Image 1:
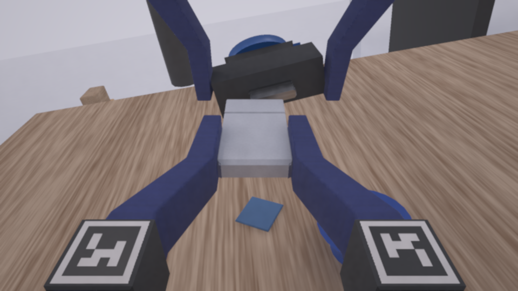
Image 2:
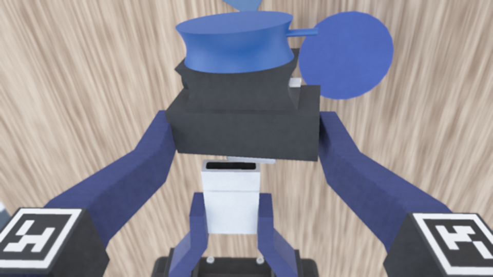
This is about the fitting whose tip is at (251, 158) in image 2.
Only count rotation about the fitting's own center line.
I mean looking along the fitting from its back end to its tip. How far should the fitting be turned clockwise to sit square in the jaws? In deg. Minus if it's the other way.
-12.1
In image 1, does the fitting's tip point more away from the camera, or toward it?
Toward
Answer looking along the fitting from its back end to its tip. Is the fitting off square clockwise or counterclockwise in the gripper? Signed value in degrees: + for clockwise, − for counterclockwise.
12.1
